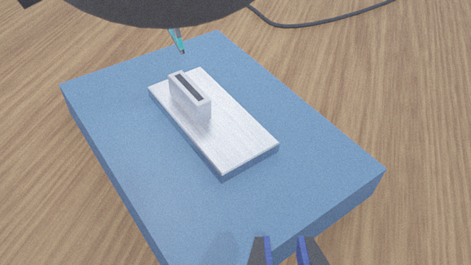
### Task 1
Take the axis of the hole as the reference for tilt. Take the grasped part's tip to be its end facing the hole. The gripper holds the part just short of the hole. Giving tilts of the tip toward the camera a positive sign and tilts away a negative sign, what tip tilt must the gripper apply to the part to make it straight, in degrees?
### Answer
+18°
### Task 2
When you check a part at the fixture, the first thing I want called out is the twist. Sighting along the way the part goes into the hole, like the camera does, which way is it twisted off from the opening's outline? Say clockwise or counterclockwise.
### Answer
clockwise
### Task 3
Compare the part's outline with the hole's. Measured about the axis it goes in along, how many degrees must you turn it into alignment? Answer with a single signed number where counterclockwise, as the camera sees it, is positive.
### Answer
+8 degrees
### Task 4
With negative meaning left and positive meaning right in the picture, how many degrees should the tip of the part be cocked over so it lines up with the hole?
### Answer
-5°
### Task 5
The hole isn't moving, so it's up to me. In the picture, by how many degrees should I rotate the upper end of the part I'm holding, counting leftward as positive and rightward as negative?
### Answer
-5°
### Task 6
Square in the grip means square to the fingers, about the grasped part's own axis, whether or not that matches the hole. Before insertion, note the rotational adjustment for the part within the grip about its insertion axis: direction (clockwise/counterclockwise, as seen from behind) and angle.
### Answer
Counterclockwise, 9°
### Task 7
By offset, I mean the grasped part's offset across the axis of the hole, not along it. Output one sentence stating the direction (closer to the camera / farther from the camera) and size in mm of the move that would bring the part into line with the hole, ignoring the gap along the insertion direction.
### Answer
Move it 7.2 mm closer to the camera.
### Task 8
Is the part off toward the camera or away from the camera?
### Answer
away from the camera
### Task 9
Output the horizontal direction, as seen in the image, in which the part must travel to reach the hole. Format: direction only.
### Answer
right
